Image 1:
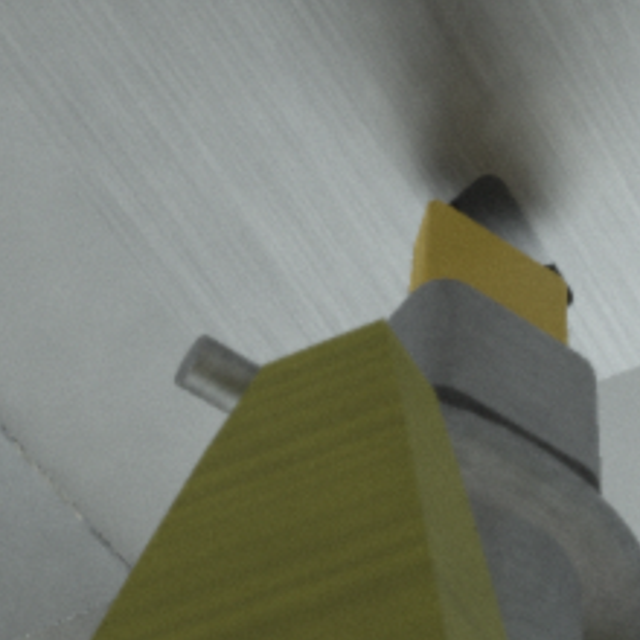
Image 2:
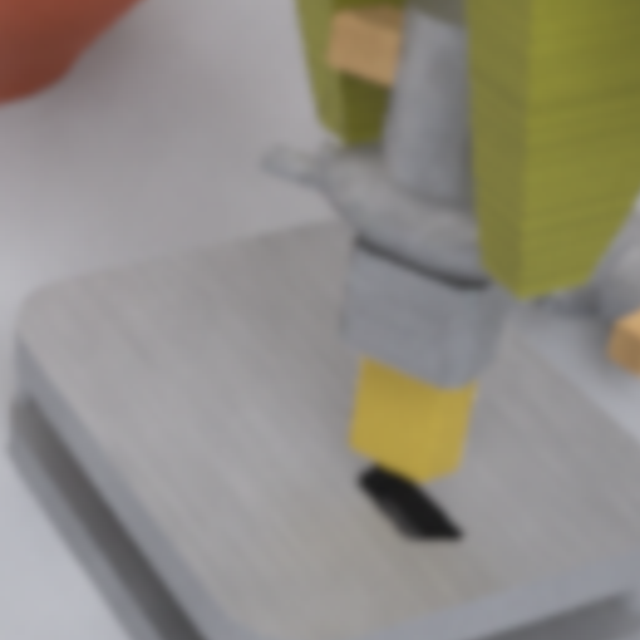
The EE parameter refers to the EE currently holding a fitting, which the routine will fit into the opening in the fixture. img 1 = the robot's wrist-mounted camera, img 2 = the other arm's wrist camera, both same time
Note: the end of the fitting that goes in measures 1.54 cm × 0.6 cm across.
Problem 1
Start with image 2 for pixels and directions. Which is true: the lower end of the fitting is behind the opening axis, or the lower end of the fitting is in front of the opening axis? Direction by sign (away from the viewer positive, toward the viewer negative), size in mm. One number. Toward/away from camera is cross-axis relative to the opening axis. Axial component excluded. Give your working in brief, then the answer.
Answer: Image 2: leading end at (395, 456), opening at (404, 502)
Image 1: leading end at (482, 259), opening at (501, 253)
Let g be the gap along the axis, d the offset away from image 2's camera, and s the offset to the right in image 2
s ≈ -2.3 mm
In image 2 it looks 5.6 mm out along the axis: 0.77 g + 0.64 d = 5.6
In image 1 it looks 0.7 mm out along the axis: 0.61 g - 0.78 d + 0.16 s = 0.7
Solving: g = 5.1 mm, d = 2.6 mm
Answer: +2.6
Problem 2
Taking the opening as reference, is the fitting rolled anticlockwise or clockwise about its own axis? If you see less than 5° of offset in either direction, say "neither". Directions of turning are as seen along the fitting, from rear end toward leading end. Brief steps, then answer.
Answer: Across its leading end, its midline runs from (347, 433) to (445, 479)
Matched to the opening, that would run from (364, 425) to (428, 487)
So it's rolled about 26° anticlockwise
Answer: anticlockwise
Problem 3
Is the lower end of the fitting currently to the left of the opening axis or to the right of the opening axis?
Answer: left
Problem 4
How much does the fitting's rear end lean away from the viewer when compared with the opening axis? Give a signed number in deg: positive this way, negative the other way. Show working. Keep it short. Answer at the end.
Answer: Leading end at (395, 456)
50 mm back along its center line: (460, 111)
If it were straight, that would be at (460, 126)
The difference has a component of 16.0 px away from the viewer
At about 4.08 px/mm, that's 16.0 / 4.08 = 3.9 mm
Its rear end leans asin(3.9 / 50) = 4° that way, so its leading end points toward the viewer
Answer: +4
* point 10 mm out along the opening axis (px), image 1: (497, 321)
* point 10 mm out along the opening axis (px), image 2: (416, 443)
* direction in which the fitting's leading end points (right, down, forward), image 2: [-0.05, 0.89, 0.46]
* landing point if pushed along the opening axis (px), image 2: (390, 485)
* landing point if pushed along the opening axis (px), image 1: (484, 225)
